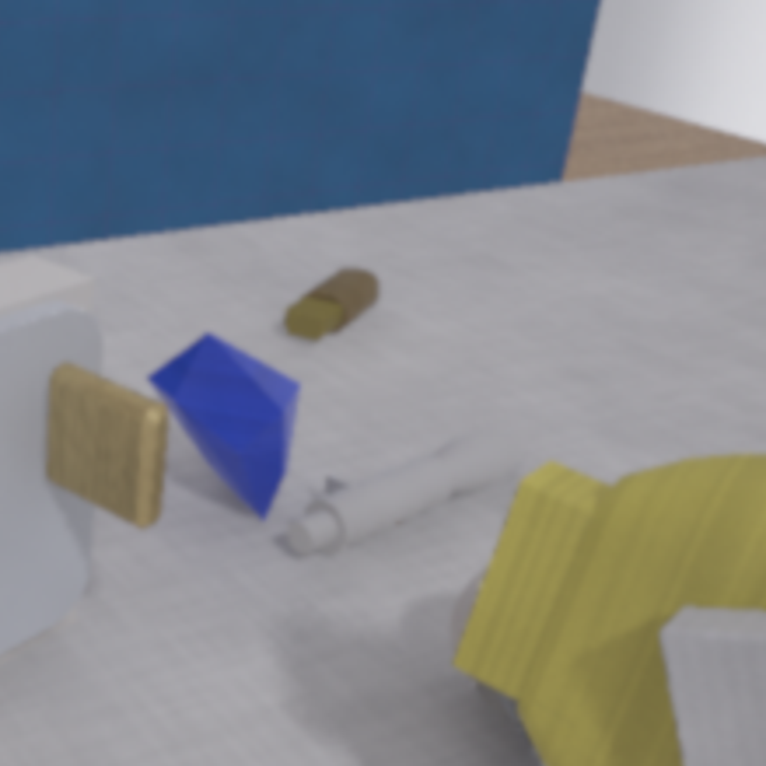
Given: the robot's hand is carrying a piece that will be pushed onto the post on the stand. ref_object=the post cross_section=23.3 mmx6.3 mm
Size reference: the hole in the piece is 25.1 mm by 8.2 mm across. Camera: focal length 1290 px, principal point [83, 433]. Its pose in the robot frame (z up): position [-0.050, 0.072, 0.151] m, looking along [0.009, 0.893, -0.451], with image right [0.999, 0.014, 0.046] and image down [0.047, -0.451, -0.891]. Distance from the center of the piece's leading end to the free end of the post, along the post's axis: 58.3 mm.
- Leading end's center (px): [500, 563]
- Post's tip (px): [159, 470]
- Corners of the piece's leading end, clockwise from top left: [520, 478], [551, 457], [482, 638], [449, 667]
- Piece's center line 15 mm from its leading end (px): [610, 615]
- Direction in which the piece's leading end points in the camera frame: [-0.77, -0.39, 0.51]
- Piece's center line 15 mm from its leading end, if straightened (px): [608, 611]
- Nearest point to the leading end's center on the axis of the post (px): [481, 626]
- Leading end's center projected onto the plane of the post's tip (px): [168, 415]
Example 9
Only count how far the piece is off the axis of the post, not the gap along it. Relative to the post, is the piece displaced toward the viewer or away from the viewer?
Toward the viewer
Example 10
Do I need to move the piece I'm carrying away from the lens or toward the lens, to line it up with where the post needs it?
I need to move it away from the lens.
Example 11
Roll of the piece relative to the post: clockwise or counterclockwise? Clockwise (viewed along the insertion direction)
Clockwise
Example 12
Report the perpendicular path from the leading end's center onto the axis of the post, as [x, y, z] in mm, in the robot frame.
[-0.9, -0.9, -9.7]
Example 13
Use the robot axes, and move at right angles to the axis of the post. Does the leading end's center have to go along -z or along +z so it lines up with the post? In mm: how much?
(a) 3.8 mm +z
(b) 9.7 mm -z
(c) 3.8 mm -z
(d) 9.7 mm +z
b
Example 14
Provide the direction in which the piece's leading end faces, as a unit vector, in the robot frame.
[-0.78, 0.62, 0.09]
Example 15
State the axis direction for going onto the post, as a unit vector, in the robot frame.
[-0.72, 0.69, 0.00]
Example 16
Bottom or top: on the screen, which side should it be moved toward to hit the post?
bottom
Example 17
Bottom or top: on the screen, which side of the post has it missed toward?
top
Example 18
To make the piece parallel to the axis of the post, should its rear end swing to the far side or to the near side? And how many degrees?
7.0 degrees to the near side
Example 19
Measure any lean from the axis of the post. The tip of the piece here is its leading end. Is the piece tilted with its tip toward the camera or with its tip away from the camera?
It's tilted 7.0° with its tip toward the camera.
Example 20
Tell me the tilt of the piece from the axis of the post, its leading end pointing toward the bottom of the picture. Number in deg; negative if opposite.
-1.3
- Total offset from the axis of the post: 9.8 mm
